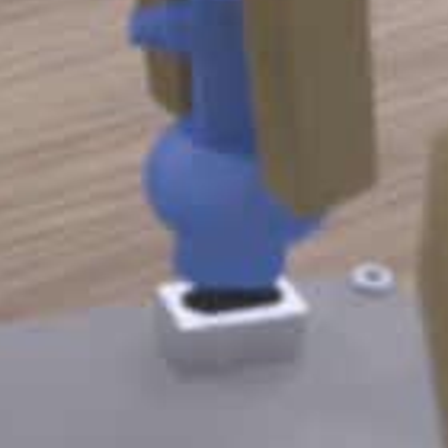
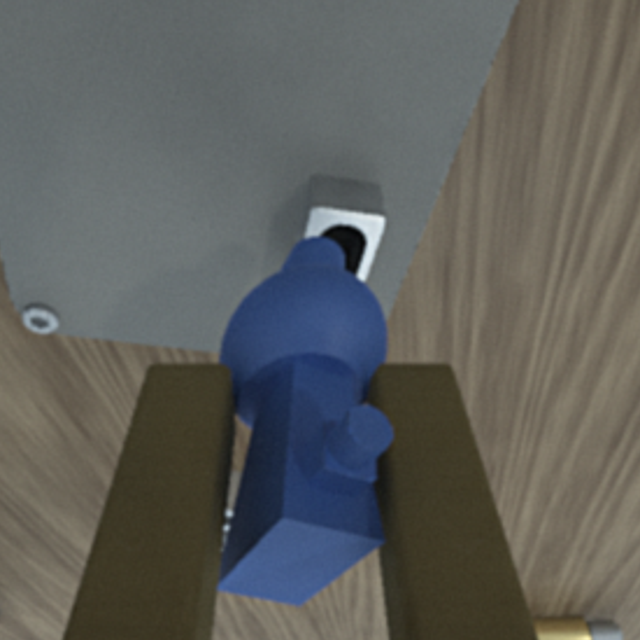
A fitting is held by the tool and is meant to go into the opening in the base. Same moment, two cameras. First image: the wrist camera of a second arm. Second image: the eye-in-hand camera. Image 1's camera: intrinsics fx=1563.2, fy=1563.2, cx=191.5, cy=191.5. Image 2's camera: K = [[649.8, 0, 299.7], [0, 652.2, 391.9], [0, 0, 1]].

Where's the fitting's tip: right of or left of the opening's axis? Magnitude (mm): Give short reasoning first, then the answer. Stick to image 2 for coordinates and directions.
Leading end at (304, 276), opening at (335, 264)
Gap along the axis ≈ 8.8 mm
Pushed straight in, it lands at (303, 237)
Its miss has a component of 30.6 px left
Scale that way ≈ 6.27 px/mm
Offset = 30.6 / 6.27 = 4.9 mm
Final answer: Left, 4.9 mm
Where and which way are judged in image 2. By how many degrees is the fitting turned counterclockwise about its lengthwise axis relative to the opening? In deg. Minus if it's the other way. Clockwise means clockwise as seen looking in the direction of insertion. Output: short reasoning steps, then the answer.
Across its leading end, its midline runs from (281, 267) to (327, 284)
Matched to the opening, that would run from (279, 271) to (329, 280)
So it's rolled about 13° clockwise
Final answer: -13
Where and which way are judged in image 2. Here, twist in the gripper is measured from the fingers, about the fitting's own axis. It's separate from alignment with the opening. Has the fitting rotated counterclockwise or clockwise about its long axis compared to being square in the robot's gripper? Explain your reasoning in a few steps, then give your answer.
Across its leading end, its midline runs from (281, 267) to (327, 284)
Square in the fingers, that would run from (279, 275) to (330, 276)
So it's rolled about 24° clockwise
Final answer: Clockwise
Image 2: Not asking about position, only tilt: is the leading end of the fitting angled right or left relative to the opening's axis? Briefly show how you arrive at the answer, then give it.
Leading end at (304, 276)
30 mm back along its center line: (297, 447)
If it were straight, that would be at (308, 446)
The difference has a component of 11.3 px left
At about 8.35 px/mm, that's 11.3 / 8.35 = 1.4 mm
Its rear end leans asin(1.4 / 30) = 3° that way, so its leading end points right
Final answer: Right
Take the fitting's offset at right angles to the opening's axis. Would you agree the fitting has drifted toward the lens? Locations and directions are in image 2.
Yes
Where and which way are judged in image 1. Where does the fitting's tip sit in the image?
(227, 272)
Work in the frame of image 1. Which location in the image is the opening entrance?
(232, 297)
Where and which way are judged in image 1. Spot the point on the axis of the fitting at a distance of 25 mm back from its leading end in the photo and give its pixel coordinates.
(250, 117)
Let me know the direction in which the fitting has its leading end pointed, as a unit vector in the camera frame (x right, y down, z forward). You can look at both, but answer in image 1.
[-0.12, 0.85, 0.51]
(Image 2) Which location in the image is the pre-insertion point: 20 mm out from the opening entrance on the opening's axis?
(342, 357)
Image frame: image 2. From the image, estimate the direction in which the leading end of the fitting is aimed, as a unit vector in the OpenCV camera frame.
[0.03, -0.79, 0.61]
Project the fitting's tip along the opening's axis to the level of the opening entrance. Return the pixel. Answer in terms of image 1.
(221, 324)
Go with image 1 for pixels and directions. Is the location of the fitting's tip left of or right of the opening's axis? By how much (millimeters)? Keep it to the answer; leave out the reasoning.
Left, 1.3 mm
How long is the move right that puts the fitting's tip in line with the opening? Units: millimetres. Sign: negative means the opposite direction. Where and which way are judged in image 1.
1.3
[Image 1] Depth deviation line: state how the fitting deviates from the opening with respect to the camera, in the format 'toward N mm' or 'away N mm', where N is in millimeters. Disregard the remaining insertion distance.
toward 7.5 mm
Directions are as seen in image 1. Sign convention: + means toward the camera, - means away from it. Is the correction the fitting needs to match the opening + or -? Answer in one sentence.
The correction is -.
